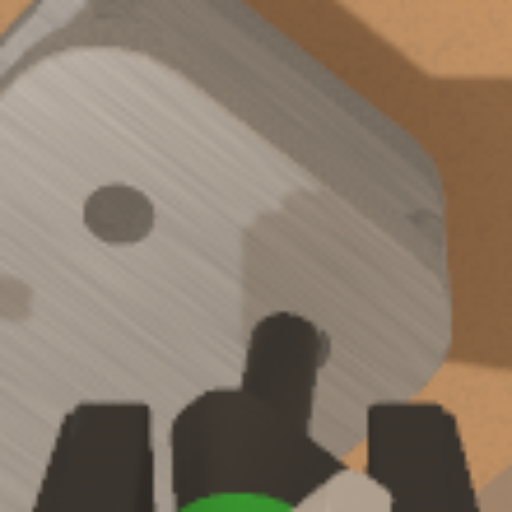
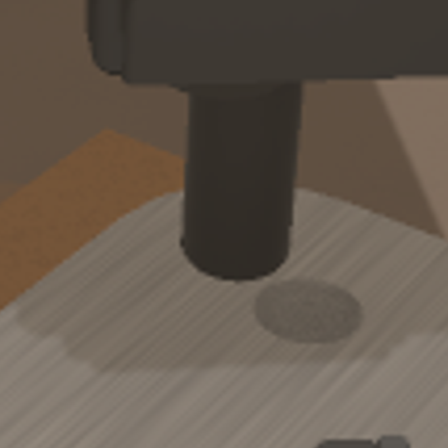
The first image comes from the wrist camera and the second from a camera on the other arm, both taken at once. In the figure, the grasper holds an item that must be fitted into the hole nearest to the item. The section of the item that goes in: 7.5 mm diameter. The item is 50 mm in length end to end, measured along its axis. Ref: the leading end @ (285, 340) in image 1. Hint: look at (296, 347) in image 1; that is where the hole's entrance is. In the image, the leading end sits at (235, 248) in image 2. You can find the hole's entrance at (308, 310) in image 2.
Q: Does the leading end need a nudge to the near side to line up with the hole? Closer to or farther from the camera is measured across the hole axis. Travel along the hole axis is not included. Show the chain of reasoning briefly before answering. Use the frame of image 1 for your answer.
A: Image 1: leading end at (285, 340), hole at (296, 347)
Image 2: leading end at (235, 248), hole at (308, 310)
Let g be the gap along the axis, d the offset away from image 1's camera, and s the offset to the right in image 1
s ≈ -1.2 mm
In image 1 it looks -0.6 mm out along the axis: 0.62 g + 0.78 d = -0.6
In image 2 it looks -5.3 mm across the axis (right is positive): 0.98 d - 0.18 s = -5.3
Solving: g = 6.1 mm, d = -5.6 mm
Answer: no
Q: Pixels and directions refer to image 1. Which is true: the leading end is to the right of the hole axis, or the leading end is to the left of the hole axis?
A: left
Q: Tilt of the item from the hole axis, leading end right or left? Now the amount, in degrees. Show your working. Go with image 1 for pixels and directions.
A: Leading end at (285, 340)
20 mm back along its center line: (262, 476)
If it were straight, that would be at (275, 477)
The difference has a component of 12.9 px left
At about 10.58 px/mm, that's 12.9 / 10.58 = 1.2 mm
Its tail end leans asin(1.2 / 20) = 3° that way, so its leading end points right
Answer: right, 3°
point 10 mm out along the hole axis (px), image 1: (292, 409)
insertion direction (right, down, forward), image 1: [0.04, -0.36, 0.93]
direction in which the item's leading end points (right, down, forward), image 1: [0.10, -0.35, 0.93]
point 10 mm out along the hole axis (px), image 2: (317, 189)
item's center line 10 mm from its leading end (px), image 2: (243, 127)
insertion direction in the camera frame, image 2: [-0.04, 0.91, 0.41]
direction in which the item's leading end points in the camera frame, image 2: [-0.04, 0.88, 0.46]
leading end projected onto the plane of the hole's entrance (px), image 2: (230, 321)
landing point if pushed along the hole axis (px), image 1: (288, 304)
